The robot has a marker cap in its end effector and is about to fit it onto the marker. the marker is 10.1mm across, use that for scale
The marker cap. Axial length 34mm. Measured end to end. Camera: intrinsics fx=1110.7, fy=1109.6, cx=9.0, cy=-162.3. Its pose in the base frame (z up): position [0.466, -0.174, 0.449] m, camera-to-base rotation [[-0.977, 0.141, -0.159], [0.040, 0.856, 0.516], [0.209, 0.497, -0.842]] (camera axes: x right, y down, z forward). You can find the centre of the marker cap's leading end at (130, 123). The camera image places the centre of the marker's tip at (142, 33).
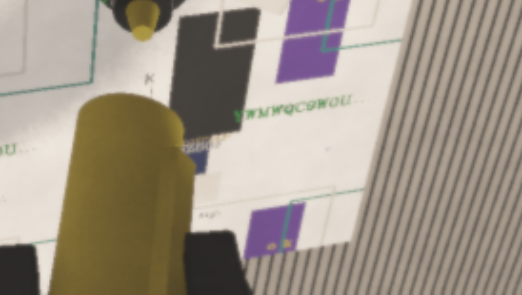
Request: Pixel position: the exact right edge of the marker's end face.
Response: (153, 33)
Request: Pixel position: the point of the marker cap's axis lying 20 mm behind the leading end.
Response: (113, 258)
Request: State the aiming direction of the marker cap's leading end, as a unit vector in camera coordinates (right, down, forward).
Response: [0.18, -0.66, 0.73]
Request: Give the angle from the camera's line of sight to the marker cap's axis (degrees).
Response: 56°
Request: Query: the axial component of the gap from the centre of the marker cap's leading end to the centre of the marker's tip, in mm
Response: 15.0 mm
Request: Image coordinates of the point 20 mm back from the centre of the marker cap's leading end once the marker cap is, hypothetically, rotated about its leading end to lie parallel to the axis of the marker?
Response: (129, 242)
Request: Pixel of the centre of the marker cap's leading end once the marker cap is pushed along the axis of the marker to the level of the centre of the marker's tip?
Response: (130, 49)
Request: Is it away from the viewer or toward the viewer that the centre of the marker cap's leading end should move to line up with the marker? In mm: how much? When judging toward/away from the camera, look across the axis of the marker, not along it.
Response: toward, 3.1 mm
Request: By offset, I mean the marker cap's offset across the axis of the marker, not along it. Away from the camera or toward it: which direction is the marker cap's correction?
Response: Toward the camera.
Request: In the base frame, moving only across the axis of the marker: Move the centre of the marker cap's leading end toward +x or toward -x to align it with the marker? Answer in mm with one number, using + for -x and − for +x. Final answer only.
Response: +1.7
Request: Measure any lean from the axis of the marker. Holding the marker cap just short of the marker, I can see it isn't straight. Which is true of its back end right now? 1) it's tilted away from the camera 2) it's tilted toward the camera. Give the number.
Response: 1
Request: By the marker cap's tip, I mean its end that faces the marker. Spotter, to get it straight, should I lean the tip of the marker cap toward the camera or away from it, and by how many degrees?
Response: Away from the camera, 11°
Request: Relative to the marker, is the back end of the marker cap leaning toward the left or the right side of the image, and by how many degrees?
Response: Toward the left side, 6 degrees
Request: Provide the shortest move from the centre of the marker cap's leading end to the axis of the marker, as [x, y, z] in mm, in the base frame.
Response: [-1.7, -3.2, 0.5]
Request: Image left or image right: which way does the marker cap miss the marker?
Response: Image left
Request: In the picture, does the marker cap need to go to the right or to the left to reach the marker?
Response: It needs to go to the right.
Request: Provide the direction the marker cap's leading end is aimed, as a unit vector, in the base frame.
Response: [-0.39, -0.19, -0.90]
